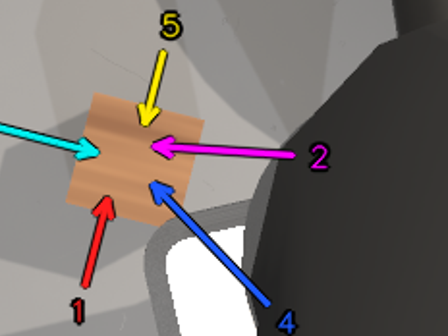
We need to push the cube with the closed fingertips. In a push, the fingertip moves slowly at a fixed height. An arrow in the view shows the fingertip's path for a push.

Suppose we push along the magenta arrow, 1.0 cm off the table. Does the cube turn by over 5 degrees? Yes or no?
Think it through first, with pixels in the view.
The push goes from [292, 155] to [155, 146].
In the view, it goes mostly left.
The center of mass is at [137, 163].
The push's line passes above the center of mass.
Pushing left, above the center of mass, turns it counterclockwise.
Answer: Yes
